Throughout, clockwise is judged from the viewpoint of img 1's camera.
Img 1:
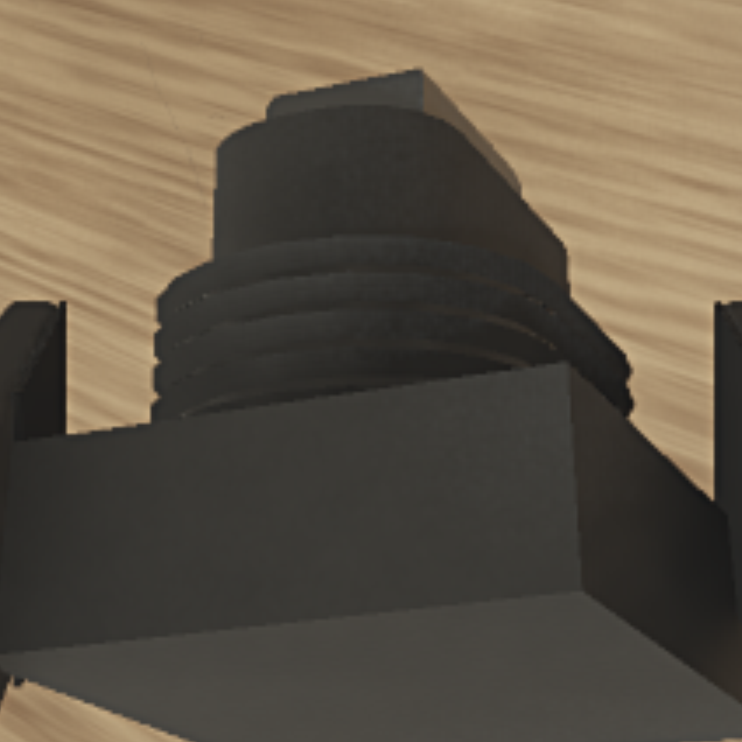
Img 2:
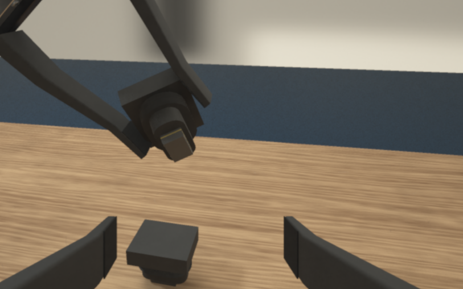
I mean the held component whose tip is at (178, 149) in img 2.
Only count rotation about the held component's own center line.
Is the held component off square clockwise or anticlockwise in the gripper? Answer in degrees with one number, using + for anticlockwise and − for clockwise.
23
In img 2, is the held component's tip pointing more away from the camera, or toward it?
Toward
